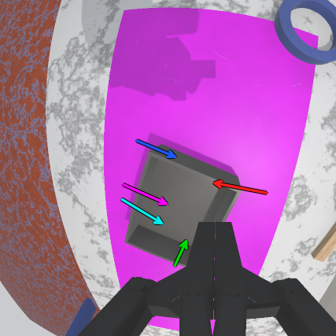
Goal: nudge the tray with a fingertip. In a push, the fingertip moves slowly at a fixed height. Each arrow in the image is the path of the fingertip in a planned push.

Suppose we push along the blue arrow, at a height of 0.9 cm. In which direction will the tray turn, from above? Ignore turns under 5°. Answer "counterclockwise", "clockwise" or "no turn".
clockwise
